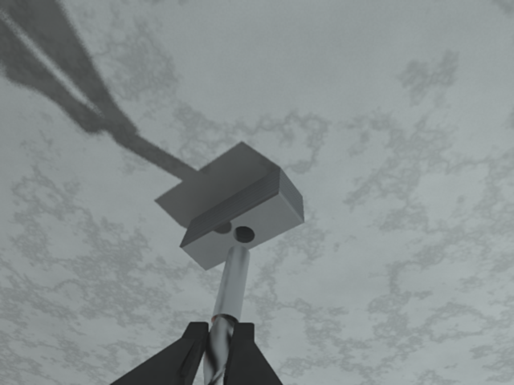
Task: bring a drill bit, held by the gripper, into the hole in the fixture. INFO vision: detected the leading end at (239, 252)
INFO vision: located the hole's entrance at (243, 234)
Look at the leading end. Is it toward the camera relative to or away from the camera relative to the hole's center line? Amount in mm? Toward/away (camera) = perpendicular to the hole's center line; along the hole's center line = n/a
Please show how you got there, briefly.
Leading end at (239, 252), hole at (243, 234)
Gap along the axis ≈ 12.0 mm
Pushed straight in, it lands at (242, 237)
Its miss has a component of 2.9 px away from the camera
Scale that way ≈ 1.35 px/mm
Offset = 2.9 / 1.35 = 2.1 mm
=> Away, 2.1 mm
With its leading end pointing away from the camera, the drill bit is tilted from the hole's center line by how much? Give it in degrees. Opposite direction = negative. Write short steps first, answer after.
If it were straight, the drill bit would be seen about 44° from end-on
It's seen about 44° from end-on
Its rear end leans 44 - 44 = 0°
=> 0
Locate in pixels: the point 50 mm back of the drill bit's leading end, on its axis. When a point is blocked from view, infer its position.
(221, 343)
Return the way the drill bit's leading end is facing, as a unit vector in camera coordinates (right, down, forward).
[0.09, -0.53, 0.84]
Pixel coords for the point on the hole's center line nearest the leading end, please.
(240, 249)
